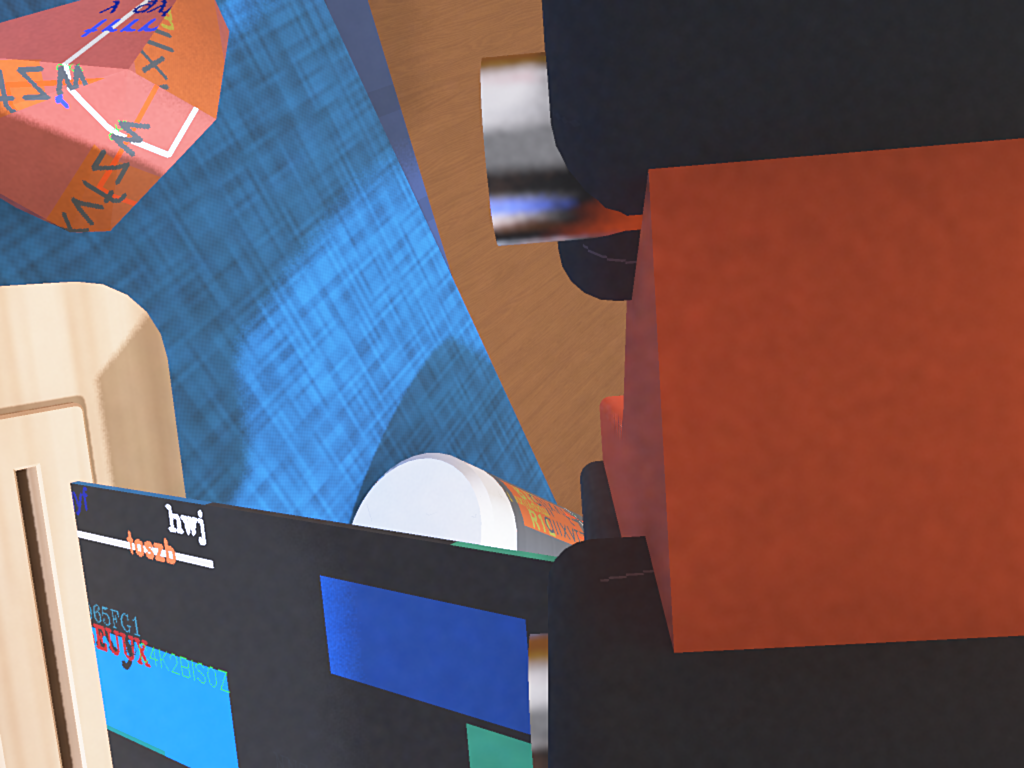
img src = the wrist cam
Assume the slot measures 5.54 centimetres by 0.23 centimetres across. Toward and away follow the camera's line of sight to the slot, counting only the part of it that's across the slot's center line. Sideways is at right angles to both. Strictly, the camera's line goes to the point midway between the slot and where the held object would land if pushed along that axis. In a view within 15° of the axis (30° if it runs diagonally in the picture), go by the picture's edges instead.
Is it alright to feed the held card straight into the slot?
Yes. It's lined up and straight, so push it straight in.
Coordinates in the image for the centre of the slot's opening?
(62, 694)
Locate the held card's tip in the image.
(107, 714)
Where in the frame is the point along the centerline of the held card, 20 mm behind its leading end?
(216, 763)
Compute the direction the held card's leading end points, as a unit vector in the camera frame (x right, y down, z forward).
[-0.81, -0.02, 0.58]
